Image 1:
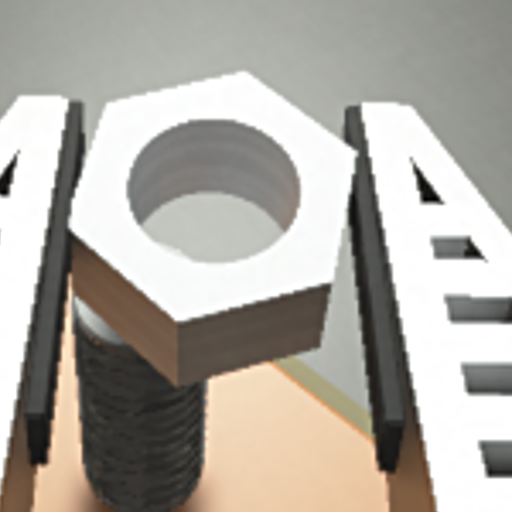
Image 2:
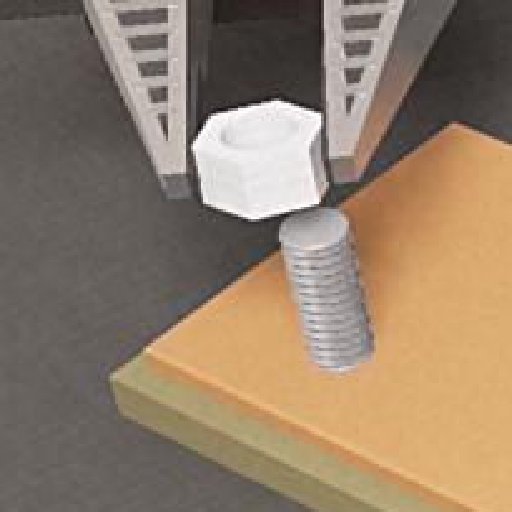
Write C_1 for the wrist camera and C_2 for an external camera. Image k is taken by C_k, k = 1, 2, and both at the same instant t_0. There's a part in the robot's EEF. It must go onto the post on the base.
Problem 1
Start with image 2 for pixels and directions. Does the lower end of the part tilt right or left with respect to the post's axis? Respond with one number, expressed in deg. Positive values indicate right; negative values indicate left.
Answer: -1
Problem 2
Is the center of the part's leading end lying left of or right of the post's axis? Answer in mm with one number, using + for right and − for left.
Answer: -5.3
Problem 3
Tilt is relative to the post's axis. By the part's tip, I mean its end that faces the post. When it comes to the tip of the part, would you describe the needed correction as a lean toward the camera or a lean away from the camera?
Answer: Away
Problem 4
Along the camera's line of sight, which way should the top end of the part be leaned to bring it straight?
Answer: Toward the camera
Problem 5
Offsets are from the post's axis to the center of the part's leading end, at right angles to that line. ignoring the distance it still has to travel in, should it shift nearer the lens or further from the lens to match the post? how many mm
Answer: nearer the lens, 3.0 mm
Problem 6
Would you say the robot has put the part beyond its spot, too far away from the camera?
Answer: Yes
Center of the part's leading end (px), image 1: (210, 260)
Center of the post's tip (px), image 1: (140, 292)
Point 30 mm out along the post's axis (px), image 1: (135, 20)
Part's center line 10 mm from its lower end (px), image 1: (214, 189)
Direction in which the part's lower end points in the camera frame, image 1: [-0.01, 0.66, 0.75]
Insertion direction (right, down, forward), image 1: [-0.01, 0.75, 0.66]
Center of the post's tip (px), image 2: (313, 226)
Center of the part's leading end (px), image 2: (271, 188)
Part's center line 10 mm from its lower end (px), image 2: (259, 133)
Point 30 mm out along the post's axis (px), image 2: (278, 73)
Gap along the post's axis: 7.0 mm
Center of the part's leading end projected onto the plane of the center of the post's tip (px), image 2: (279, 222)
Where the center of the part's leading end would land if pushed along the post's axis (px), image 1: (208, 314)
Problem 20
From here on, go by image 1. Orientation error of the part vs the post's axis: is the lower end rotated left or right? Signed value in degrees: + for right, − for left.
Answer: 0
